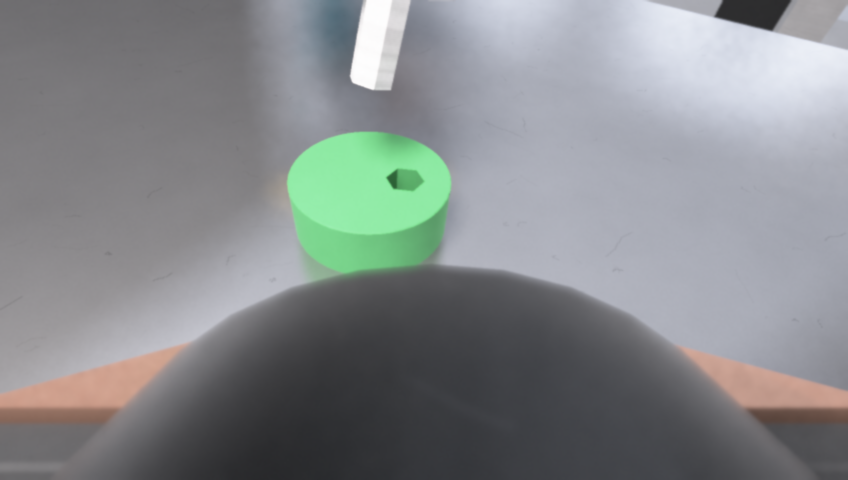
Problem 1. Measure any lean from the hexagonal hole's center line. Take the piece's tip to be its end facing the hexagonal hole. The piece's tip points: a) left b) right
a
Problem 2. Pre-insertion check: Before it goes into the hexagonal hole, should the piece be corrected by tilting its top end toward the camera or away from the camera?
Its top end should be tilted 13.1° toward the camera.
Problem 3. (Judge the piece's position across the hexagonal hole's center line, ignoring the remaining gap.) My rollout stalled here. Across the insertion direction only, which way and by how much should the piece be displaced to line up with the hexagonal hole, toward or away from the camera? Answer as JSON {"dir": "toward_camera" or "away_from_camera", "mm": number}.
{"dir": "toward_camera", "mm": 9}
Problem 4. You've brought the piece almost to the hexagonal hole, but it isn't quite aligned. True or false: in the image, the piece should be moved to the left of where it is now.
False
